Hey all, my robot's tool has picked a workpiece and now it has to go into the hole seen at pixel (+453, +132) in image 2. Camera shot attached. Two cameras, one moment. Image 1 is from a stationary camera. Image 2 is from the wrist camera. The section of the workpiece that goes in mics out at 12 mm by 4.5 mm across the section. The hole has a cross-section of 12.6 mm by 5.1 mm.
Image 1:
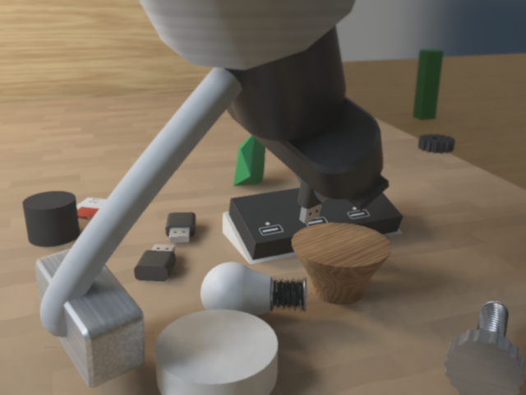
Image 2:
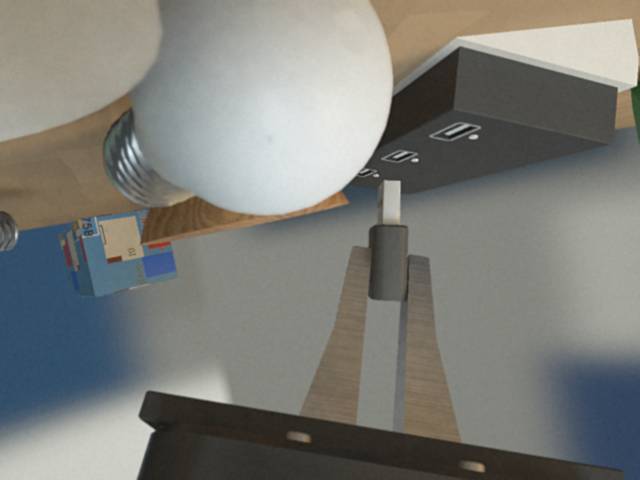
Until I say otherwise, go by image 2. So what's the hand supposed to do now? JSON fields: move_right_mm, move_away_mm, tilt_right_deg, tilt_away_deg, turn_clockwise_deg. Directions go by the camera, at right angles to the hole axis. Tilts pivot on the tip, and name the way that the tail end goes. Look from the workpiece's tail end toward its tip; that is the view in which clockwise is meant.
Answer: {"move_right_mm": 14.9, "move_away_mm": -14.6, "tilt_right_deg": -4, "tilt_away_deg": -2, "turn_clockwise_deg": 16}
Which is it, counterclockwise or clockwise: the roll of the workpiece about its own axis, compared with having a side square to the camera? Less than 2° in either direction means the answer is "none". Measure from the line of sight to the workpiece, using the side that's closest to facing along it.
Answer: clockwise
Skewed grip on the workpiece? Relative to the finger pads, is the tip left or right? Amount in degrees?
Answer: left, 7°
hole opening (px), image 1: (271, 230)
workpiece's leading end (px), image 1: (309, 218)
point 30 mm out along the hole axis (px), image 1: (278, 190)
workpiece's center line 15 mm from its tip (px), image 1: (313, 197)
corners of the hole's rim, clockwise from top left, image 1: (259, 228), (279, 225), (282, 231), (262, 234)
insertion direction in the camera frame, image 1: [-0.13, 0.77, 0.62]
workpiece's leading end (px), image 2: (389, 183)
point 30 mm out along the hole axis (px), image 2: (441, 256)
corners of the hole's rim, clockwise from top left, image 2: (431, 136), (459, 123), (478, 127), (448, 140)
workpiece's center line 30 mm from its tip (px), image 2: (385, 292)
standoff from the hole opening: 10.8 mm
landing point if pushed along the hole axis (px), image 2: (393, 145)
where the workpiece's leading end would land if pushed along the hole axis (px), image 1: (306, 232)
